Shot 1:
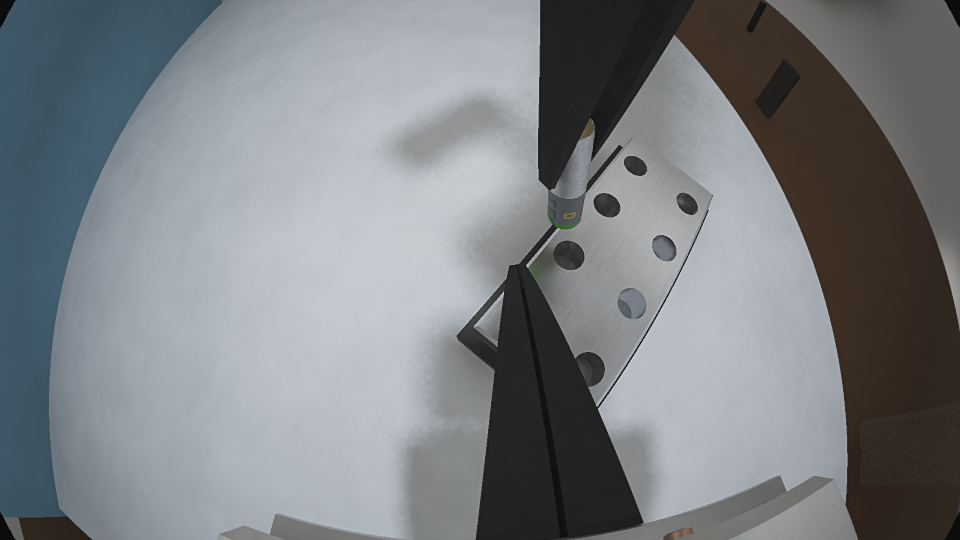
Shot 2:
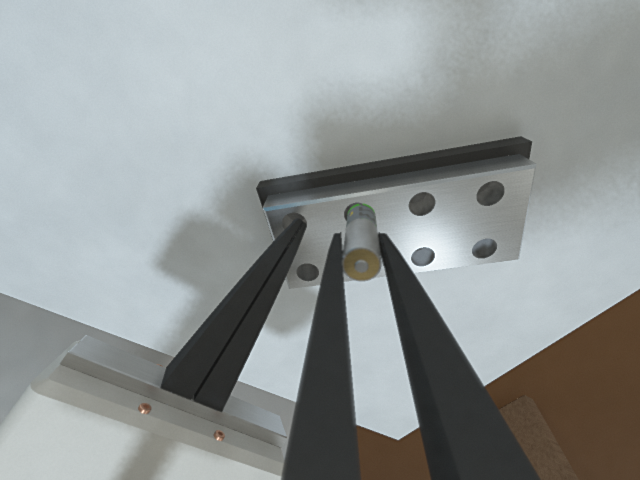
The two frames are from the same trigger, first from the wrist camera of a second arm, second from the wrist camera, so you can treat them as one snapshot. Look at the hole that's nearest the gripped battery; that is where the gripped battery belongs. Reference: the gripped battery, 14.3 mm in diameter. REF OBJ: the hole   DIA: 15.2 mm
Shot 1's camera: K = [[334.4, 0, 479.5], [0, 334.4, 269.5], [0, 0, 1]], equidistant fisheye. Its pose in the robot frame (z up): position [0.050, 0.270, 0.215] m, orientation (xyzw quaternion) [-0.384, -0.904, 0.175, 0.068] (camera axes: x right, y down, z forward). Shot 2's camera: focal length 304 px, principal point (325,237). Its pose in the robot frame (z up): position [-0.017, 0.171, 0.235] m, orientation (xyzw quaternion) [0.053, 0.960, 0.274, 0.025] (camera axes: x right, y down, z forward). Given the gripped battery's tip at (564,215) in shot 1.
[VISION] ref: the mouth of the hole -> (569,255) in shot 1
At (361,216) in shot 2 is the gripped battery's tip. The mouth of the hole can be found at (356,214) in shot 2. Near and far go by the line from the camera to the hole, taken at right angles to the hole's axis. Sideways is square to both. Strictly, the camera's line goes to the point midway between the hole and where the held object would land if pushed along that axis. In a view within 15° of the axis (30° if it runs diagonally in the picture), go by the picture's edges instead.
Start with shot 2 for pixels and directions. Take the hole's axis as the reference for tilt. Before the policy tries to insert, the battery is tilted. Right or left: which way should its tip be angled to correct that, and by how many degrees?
Left, 3 degrees
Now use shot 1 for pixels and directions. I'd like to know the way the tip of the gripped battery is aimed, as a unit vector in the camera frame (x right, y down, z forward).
[0.16, 0.41, 0.90]
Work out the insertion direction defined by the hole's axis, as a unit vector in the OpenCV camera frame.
[0.01, 0.37, 0.93]
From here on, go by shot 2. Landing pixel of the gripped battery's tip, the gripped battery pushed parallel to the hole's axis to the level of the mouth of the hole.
(358,198)
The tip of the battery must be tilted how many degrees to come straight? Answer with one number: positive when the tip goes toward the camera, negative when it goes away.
+8°
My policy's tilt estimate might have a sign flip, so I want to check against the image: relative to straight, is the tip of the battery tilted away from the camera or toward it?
The tip is tilted away from the camera.
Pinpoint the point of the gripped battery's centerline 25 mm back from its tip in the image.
(361,236)
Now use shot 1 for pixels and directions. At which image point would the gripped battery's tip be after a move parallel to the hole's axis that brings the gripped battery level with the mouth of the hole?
(554,239)
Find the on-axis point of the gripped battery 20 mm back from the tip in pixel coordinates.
(567,185)
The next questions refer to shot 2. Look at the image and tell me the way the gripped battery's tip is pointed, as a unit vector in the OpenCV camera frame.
[0.11, -0.41, 0.91]
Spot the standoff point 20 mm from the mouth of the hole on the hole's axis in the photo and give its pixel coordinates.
(359,231)
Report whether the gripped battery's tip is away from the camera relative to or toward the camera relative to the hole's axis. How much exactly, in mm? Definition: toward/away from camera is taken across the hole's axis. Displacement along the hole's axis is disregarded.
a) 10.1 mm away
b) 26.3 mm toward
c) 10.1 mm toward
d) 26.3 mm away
c
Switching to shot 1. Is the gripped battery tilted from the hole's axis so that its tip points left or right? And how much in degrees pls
9° right
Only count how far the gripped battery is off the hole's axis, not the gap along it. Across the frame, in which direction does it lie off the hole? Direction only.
left
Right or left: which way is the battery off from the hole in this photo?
It's off to the left.
